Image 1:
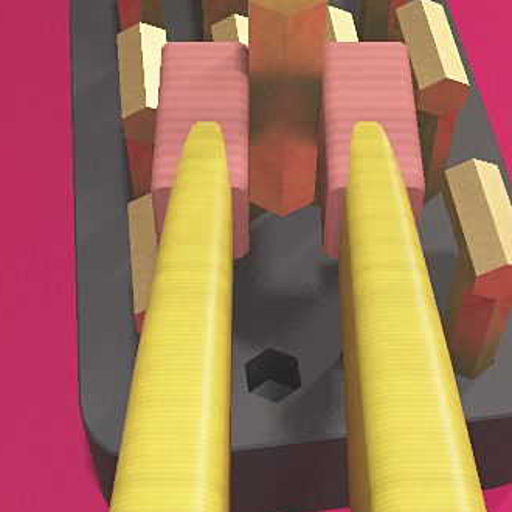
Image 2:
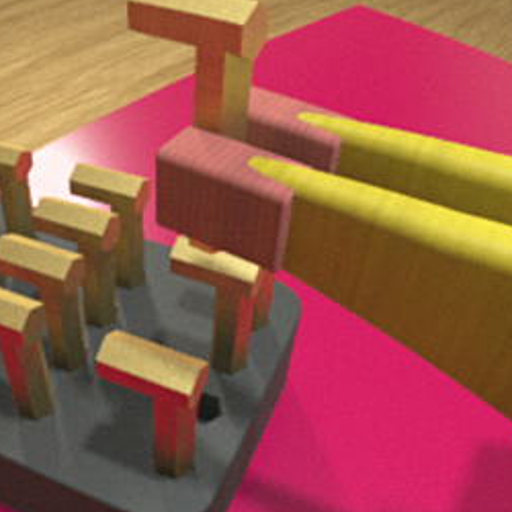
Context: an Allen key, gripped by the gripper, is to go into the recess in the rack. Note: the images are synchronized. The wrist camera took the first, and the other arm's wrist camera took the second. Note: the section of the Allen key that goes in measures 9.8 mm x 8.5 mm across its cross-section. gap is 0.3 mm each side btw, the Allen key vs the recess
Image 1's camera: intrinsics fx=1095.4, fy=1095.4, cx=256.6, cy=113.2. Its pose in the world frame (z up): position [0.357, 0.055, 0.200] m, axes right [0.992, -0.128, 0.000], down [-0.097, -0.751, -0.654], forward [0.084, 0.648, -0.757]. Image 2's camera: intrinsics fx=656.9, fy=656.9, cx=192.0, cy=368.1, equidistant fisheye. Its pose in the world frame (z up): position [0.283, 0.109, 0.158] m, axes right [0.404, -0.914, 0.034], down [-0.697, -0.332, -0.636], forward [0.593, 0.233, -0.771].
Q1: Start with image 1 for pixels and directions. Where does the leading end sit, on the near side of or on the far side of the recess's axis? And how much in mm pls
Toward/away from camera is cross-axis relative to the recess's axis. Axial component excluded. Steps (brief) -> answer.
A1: Image 1: leading end at [281, 189], recess at [272, 374]
Image 2: leading end at [211, 240], recess at [202, 407]
Let g be the gap along the axis, d the offset away from image 1's camera, and s the offset to the right in image 1
s ≈ 0.6 mm
In image 1 it looks 24.2 mm out along the axis: 0.46 g + 0.89 d = 24.2
In image 2 it looks -0.7 mm across the axis (right is positive): -0.87 d + 0.49 s = -0.7
Solving: g = 50.4 mm, d = 1.1 mm
Final answer: 1.1 mm to the far side
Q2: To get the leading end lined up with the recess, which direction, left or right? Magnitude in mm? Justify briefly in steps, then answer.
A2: Leading end at [281, 189], recess at [272, 374]
Gap along the axis ≈ 50.5 mm
Pushed straight in, it lands at [276, 369]
Its miss has a component of 3.4 px right
Scale that way ≈ 5.93 px/mm
Offset = 3.4 / 5.93 = 0.6 mm
Final answer: 0.6 mm left
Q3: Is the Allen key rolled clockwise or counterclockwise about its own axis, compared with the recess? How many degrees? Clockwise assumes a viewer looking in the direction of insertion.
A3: 7° clockwise
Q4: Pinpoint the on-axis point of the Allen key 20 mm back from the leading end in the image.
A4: [284, 89]
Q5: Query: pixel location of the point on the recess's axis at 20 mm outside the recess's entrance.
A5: [274, 313]
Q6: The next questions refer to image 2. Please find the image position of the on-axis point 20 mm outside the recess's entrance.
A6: [206, 353]
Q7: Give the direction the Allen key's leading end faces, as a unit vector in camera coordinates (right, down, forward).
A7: [-0.03, 0.64, 0.77]
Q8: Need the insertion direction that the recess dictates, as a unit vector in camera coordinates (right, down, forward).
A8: [-0.03, 0.64, 0.77]
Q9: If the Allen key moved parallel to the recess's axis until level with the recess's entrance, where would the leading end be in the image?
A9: [199, 404]
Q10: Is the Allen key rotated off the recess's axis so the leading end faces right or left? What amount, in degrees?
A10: 0°
